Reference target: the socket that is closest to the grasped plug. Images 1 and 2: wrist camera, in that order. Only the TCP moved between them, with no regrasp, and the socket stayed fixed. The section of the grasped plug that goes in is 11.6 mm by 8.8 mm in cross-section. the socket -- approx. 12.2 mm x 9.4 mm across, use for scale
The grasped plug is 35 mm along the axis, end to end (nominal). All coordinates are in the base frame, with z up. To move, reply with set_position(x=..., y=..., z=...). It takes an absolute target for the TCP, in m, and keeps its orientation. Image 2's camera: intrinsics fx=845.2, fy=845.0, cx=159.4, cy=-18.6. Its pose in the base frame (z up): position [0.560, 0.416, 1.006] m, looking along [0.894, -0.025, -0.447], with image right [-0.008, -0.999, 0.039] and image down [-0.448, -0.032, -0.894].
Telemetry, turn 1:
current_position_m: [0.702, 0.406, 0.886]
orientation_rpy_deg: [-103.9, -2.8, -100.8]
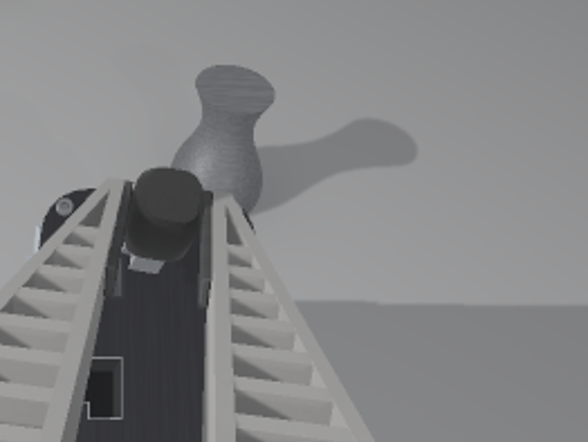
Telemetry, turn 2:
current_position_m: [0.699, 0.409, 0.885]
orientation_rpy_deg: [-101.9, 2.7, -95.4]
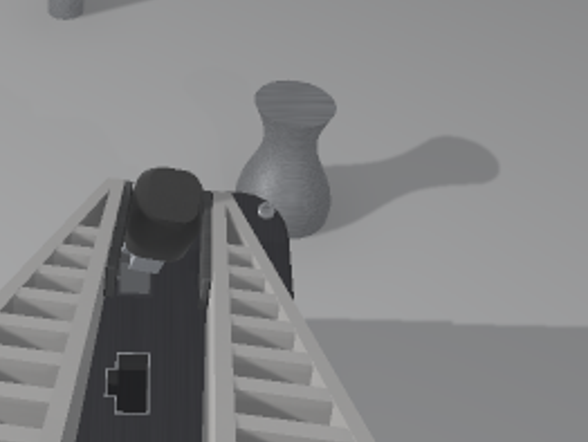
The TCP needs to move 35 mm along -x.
set_position(x=0.664, y=0.409, z=0.885)
